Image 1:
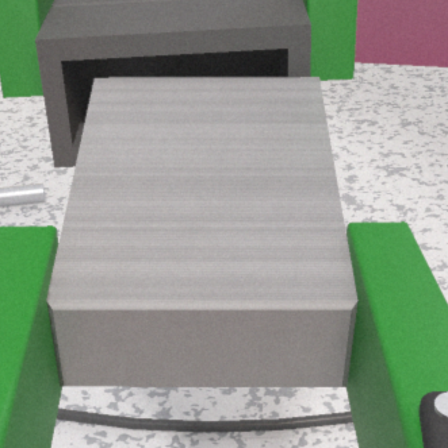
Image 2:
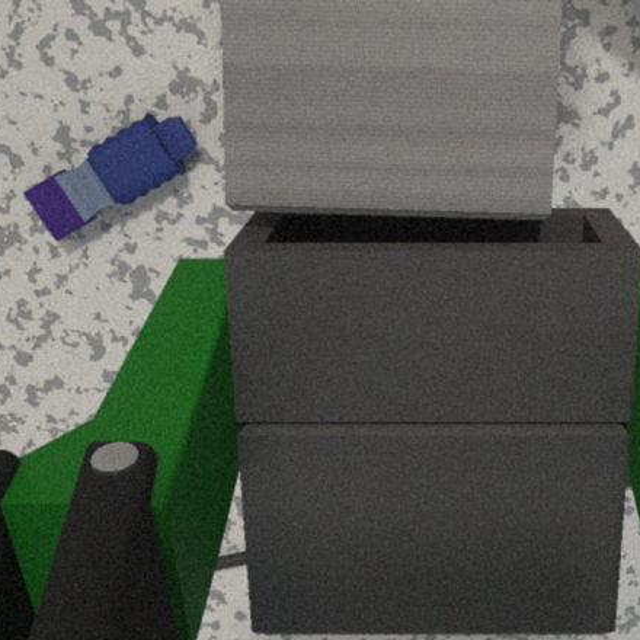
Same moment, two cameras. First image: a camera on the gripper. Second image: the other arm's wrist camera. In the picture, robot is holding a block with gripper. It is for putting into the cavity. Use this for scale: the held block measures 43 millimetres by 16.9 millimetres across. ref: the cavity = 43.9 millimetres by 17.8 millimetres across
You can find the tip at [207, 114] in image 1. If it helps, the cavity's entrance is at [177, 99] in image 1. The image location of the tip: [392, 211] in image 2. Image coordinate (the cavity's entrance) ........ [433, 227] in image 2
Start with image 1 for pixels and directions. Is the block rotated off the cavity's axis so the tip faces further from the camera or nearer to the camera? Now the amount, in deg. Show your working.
If it were straight, the block would be seen about 21° from end-on
It's seen about 29° from end-on
Its tail end leans 29 - 21 = 8° further from the camera, so its tip points nearer to the camera
Final answer: nearer, 8°

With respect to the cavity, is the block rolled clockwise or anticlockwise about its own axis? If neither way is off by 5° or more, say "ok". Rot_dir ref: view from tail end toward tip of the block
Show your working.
Across its tip, its midline runs from [103, 115] to [311, 114]
Matched to the cavity, that would run from [103, 119] to [311, 110]
So it's rolled about 3° clockwise
Final answer: ok

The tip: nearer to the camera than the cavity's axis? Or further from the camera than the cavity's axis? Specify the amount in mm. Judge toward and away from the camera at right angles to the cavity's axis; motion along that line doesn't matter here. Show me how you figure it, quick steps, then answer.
Image 1: tip at [207, 114], cavity at [177, 99]
Image 2: tip at [392, 211], cavity at [433, 227]
Let g be the gap along the axis, d the offset away from image 1's camera, and s the offset to the right in image 1
s ≈ 5.9 mm
In image 1 it looks 2.7 mm out along the axis: 0.34 g + 0.94 d - 0.04 s = 2.7
In image 2 it looks 2.2 mm out along the axis: 0.98 g + 0.22 d + 0.02 s = 2.2
Solving: g = 1.5 mm, d = 2.6 mm
Final answer: further, 2.6 mm

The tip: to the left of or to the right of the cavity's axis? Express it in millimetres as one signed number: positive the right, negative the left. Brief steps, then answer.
Tip at [207, 114], cavity at [177, 99]
Gap along the axis ≈ 1.6 mm
Pushed straight in, it lands at [207, 111]
Its miss has a component of 29.9 px to the right
Scale that way ≈ 5.04 px/mm
Offset = 29.9 / 5.04 = 5.9 mm
Final answer: +5.9

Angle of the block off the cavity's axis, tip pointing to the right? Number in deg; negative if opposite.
+1
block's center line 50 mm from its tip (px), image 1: [203, 270]
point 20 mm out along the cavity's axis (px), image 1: [175, 137]
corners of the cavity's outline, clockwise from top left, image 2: [282, 214], [584, 214], [603, 242], [263, 242]
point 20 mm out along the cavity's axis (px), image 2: [433, 77]
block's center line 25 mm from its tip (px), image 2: [395, 24]
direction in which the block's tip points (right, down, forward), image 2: [-0.03, 0.98, 0.22]
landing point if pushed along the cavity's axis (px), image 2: [392, 223]
